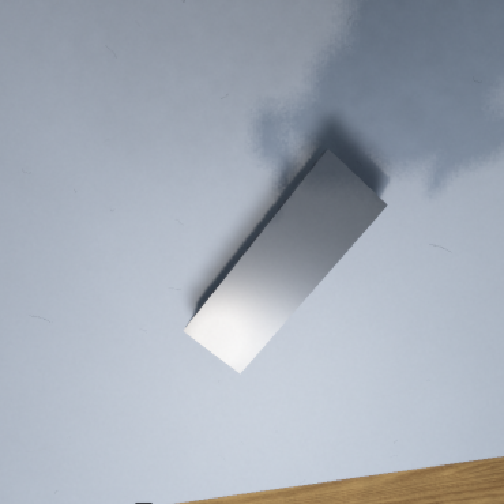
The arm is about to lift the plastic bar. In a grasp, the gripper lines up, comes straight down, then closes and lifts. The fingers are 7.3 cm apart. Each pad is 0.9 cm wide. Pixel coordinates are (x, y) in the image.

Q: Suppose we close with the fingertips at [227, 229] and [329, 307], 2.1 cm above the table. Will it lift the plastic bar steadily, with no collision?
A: Yes
